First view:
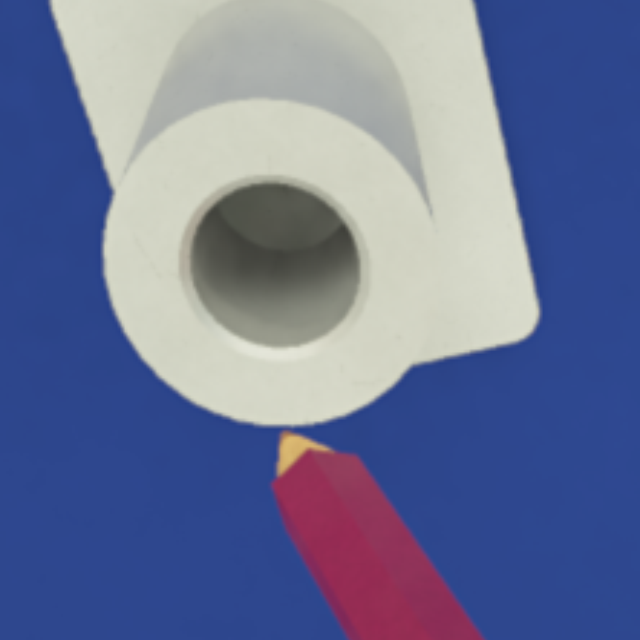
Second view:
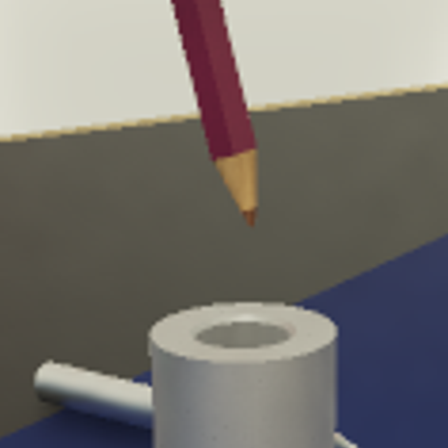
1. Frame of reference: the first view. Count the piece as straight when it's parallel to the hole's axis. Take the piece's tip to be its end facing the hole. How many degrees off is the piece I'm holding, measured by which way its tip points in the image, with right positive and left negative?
-15°
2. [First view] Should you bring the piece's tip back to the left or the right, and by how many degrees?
The right, 15°
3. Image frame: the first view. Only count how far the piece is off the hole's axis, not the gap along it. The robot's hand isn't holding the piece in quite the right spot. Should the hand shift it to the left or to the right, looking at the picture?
It should shift it to the left.
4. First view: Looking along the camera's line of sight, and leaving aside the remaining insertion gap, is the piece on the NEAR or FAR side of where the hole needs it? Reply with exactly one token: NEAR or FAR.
FAR
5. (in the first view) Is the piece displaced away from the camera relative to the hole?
Yes
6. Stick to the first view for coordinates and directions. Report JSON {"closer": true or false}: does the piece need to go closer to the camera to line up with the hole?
{"closer": true}
